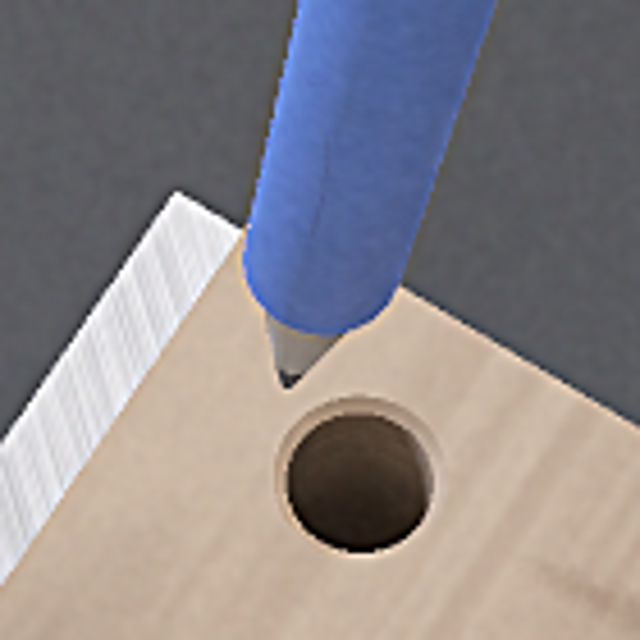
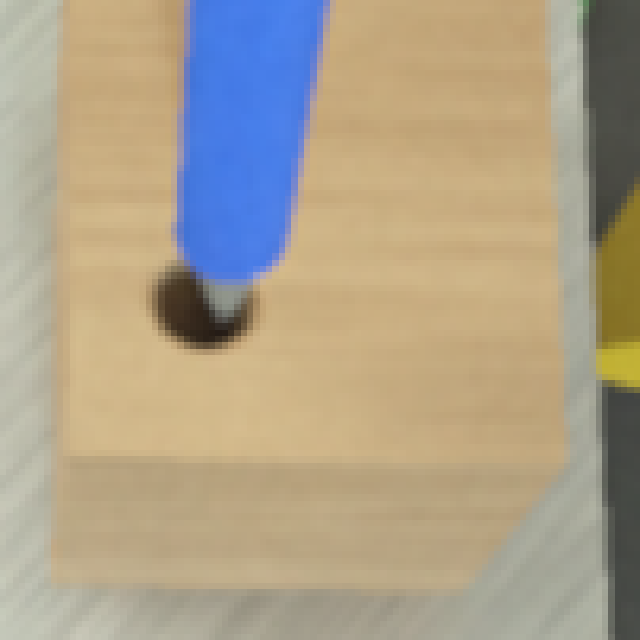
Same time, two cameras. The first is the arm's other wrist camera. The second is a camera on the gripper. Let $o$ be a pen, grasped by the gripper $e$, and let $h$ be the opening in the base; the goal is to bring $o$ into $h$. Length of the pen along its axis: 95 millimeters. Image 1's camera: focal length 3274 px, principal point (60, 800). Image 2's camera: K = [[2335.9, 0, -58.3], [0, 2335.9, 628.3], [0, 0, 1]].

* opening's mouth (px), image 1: (360, 478)
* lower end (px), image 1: (287, 382)
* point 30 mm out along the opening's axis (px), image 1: (403, 284)
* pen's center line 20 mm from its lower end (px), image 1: (330, 233)
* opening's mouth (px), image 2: (207, 295)
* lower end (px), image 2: (222, 318)
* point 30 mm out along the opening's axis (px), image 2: (246, 142)
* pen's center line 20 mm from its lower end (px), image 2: (234, 209)
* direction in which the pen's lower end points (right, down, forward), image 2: [0.07, 0.27, 0.96]
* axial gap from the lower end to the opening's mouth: 9.0 mm
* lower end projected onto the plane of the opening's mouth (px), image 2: (211, 357)
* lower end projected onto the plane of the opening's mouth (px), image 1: (280, 436)

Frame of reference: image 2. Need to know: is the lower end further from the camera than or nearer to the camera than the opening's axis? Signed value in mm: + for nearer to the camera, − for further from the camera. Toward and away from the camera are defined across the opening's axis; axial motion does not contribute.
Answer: +5.2

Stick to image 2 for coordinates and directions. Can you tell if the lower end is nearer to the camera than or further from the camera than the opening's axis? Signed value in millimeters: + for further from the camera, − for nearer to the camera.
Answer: -5.2

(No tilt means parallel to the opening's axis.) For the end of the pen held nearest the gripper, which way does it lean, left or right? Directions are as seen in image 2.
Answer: left

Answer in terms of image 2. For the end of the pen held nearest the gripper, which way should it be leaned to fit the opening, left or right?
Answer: right

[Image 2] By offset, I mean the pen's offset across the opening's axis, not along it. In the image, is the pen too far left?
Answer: No

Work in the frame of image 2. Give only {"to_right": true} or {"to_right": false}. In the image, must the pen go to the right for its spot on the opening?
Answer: {"to_right": false}

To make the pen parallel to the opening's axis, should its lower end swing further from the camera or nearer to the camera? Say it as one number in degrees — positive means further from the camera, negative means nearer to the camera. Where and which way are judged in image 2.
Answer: +1
